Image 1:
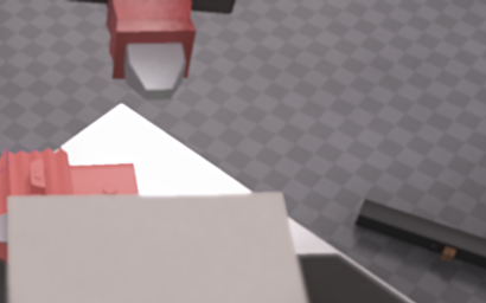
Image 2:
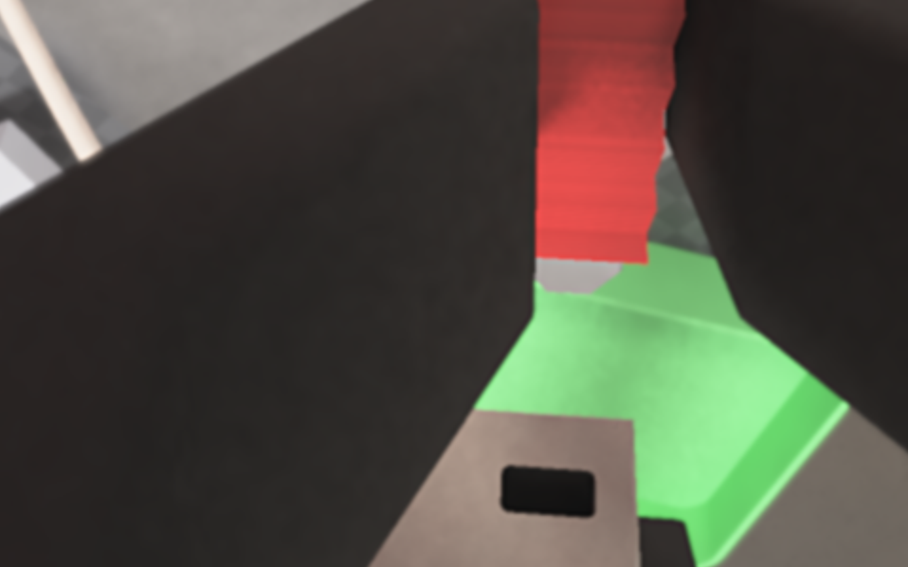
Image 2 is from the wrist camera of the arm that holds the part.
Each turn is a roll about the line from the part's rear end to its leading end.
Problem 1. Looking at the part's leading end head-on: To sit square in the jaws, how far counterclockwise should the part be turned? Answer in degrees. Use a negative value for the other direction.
-6

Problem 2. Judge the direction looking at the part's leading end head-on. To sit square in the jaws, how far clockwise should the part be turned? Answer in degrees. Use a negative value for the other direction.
+6

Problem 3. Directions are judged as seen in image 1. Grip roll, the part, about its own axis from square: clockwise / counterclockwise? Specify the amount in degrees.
Counterclockwise, 6°
